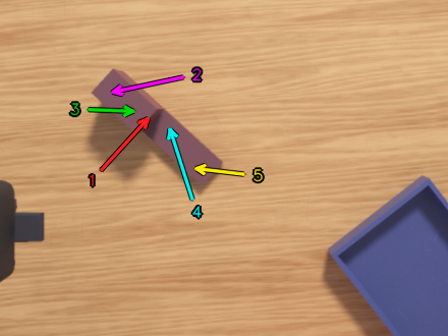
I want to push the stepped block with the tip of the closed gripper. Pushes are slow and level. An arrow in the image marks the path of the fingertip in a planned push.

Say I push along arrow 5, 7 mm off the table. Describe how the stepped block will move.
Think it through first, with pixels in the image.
The push goes from (243, 174) to (196, 168).
In the image, it goes mostly left.
The center of mass is at (142, 111).
The push's line passes below the center of mass.
Pushing left, below the center of mass, turns it clockwise.
Answer: It slides, and turns clockwise by about 10° (seen from above).
